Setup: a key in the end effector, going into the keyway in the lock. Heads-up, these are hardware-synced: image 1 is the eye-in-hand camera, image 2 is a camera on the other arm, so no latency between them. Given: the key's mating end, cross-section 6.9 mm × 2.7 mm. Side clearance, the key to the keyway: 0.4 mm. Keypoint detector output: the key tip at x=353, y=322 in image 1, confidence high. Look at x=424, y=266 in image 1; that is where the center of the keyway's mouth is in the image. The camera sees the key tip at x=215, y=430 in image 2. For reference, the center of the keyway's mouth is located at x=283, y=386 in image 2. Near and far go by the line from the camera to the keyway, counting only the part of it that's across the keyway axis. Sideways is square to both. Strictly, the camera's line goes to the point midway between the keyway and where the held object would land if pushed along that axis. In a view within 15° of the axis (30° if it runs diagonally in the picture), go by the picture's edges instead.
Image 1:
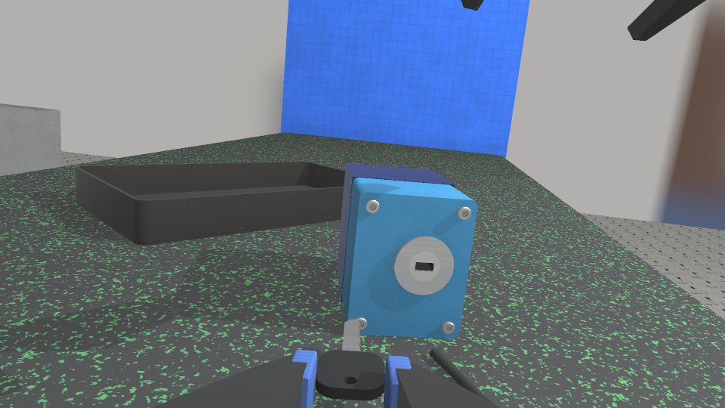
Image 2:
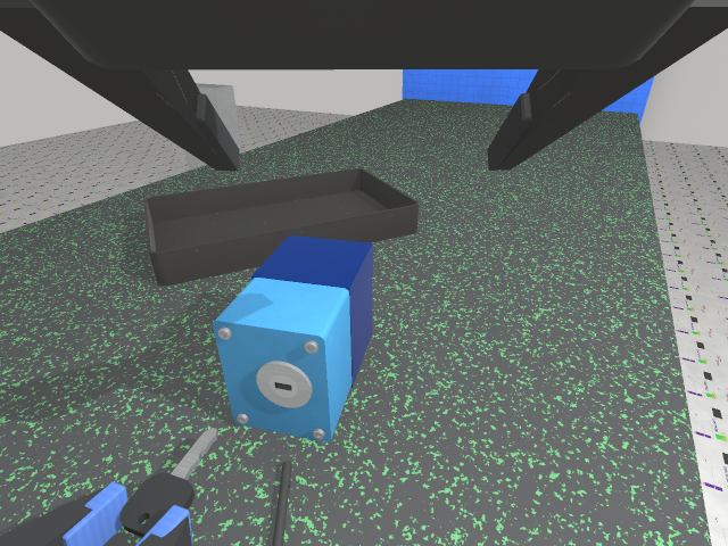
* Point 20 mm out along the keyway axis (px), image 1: x=436, y=284
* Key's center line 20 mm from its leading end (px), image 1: x=352, y=349
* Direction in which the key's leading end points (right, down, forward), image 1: [0.01, -0.23, 0.97]
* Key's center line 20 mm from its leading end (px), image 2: x=185, y=469
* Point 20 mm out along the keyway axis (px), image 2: x=262, y=422
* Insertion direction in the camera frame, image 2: [0.24, -0.48, 0.84]
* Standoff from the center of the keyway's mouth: 12.9 mm
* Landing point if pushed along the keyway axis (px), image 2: x=230, y=408
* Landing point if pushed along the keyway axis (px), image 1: x=351, y=308
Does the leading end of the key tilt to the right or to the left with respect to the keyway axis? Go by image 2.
Right
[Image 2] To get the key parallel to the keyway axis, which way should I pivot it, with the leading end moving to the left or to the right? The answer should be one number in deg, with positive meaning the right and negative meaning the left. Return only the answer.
-4.2
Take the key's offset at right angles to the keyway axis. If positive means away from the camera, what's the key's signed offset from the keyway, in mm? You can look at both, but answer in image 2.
+31.5 mm
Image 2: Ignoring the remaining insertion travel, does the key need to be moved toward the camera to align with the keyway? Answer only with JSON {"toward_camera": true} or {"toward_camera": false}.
{"toward_camera": true}
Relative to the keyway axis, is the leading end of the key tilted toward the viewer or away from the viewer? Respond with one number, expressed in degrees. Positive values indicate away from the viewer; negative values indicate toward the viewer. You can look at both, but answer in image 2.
-4.5
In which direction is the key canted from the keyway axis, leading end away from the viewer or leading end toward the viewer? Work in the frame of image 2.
Toward
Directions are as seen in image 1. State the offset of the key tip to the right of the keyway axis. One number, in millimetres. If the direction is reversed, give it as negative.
-34.4
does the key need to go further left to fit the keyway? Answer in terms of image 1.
no
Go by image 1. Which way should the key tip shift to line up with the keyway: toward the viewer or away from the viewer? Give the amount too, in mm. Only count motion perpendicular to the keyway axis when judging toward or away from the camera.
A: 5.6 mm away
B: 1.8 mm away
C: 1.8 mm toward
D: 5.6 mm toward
D
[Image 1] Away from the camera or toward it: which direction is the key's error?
Away from the camera.
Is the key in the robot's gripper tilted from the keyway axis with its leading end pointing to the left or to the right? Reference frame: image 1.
Right
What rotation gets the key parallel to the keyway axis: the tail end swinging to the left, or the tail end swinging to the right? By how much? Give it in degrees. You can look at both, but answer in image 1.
6.1 deg right
